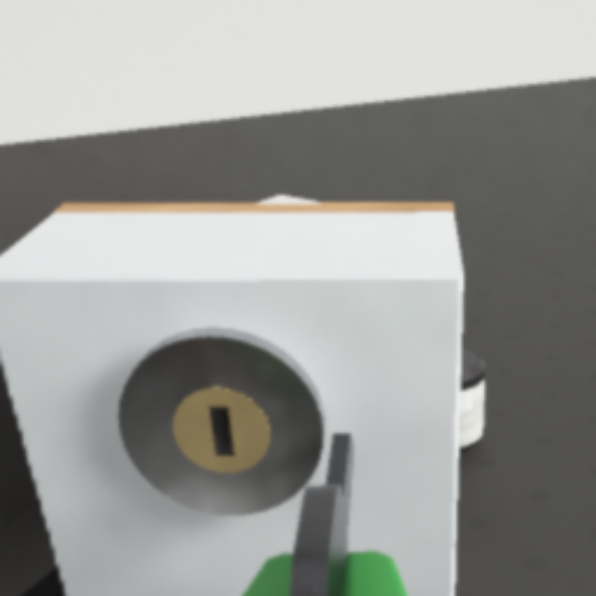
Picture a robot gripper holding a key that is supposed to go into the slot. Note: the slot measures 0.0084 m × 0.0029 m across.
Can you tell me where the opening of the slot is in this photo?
(222, 431)
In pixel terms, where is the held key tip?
(344, 447)
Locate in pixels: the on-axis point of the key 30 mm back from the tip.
(329, 573)
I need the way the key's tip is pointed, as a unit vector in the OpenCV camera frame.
[-0.01, -0.54, 0.84]
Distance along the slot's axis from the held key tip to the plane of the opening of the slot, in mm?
1.2 mm
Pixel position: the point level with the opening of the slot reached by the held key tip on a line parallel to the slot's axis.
(345, 443)
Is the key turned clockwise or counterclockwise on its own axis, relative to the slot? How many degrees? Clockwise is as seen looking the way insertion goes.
Counterclockwise, 1°
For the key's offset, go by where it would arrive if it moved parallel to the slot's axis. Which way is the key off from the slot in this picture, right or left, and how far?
Right, 17.8 mm
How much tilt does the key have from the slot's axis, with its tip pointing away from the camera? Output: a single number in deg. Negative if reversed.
0
